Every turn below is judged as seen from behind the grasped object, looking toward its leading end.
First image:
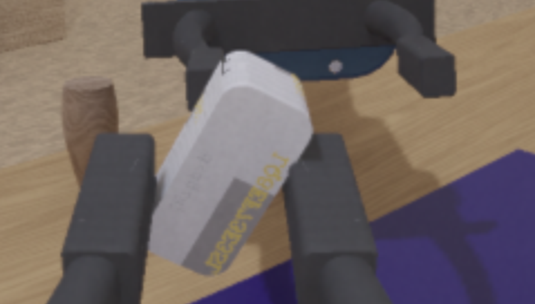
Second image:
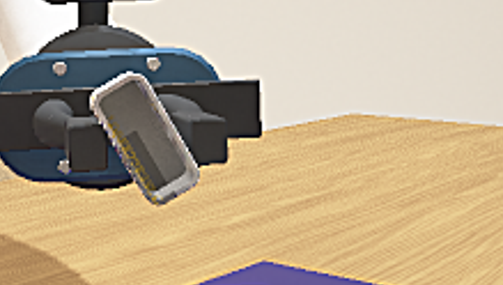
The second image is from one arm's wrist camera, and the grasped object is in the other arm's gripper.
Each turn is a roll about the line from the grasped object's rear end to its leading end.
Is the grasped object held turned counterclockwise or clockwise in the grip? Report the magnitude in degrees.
Clockwise, 28°

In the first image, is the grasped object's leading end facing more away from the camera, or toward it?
Away
